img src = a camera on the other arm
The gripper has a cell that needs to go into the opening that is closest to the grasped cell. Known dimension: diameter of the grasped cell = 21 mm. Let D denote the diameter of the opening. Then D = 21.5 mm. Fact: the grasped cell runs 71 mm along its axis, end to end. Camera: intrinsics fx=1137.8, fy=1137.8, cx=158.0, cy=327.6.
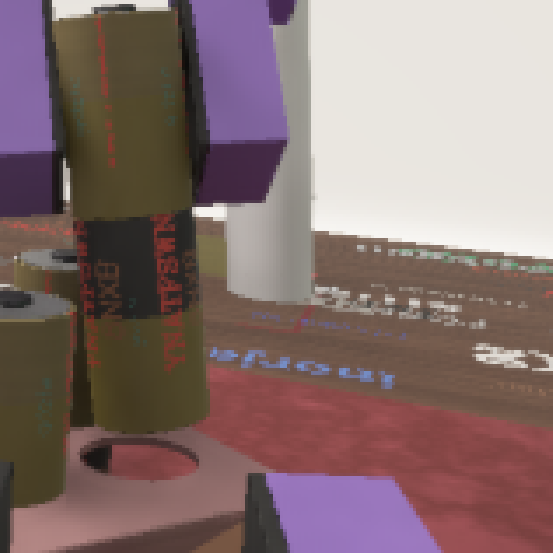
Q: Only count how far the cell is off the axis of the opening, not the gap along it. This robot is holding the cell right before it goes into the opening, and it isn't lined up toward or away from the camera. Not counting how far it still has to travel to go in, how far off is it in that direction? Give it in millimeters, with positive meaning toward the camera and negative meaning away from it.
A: -5 mm
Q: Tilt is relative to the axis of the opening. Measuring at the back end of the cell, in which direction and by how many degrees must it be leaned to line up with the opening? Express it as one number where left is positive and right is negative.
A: -10°
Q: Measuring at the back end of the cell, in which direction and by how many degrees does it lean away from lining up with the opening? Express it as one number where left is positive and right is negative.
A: +10°
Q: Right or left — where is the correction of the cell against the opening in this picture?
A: Left
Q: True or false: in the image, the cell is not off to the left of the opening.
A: True
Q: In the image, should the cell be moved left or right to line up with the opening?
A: Left
